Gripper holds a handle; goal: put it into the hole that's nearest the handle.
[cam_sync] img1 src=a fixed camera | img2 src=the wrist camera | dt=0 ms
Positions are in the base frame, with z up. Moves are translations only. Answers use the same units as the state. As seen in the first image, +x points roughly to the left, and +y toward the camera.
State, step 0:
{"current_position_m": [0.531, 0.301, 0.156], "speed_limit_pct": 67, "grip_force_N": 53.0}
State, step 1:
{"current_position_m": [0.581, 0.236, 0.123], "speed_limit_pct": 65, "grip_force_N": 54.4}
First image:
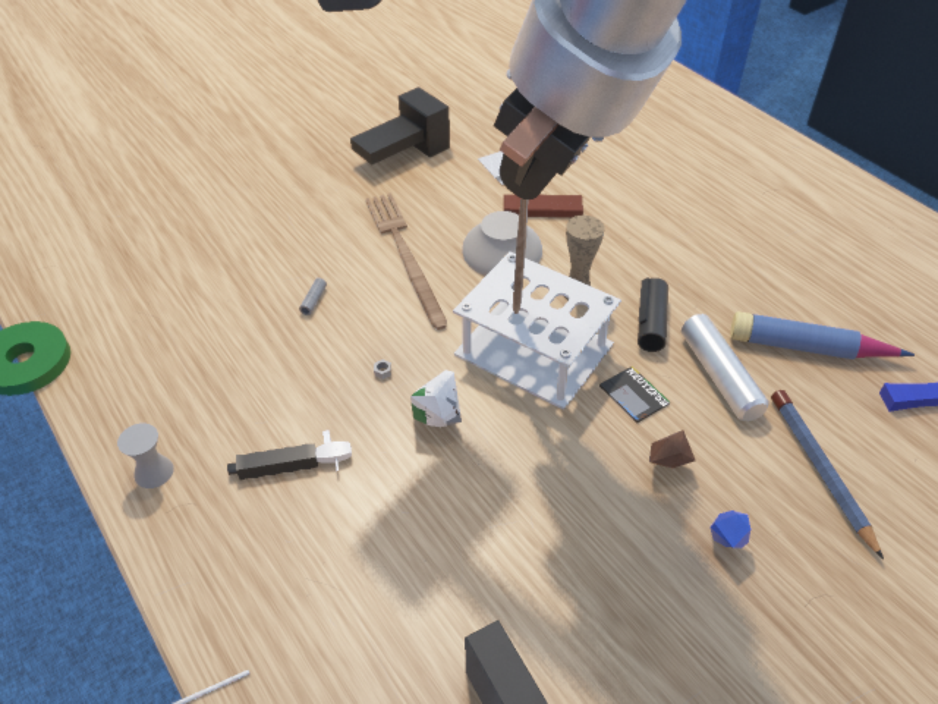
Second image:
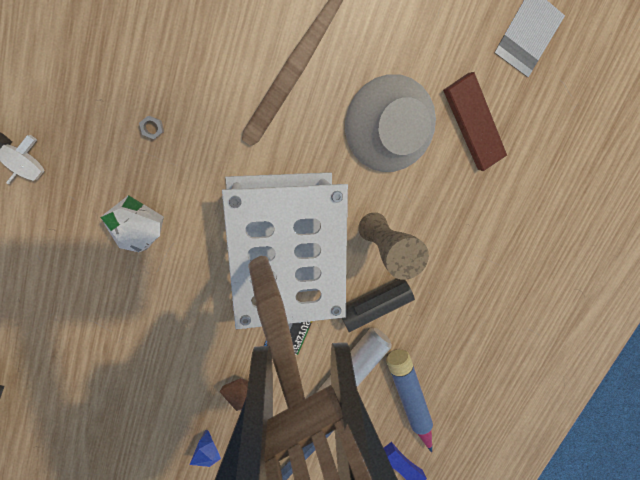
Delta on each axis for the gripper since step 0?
[0.050, -0.065, -0.033]
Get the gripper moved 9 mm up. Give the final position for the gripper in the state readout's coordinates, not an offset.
[0.581, 0.236, 0.132]
